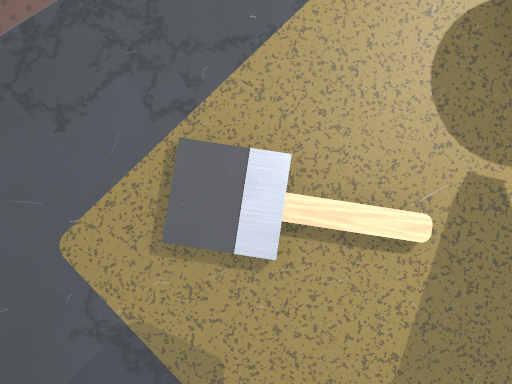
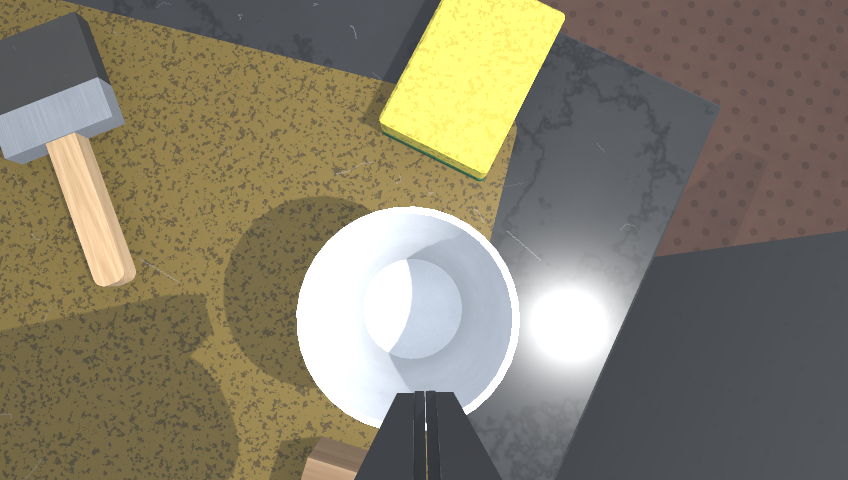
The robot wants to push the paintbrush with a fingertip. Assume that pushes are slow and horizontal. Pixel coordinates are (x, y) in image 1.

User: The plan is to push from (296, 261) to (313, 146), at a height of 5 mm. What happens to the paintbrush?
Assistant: It slides, and turns counterclockwise by about 40° (seen from above).
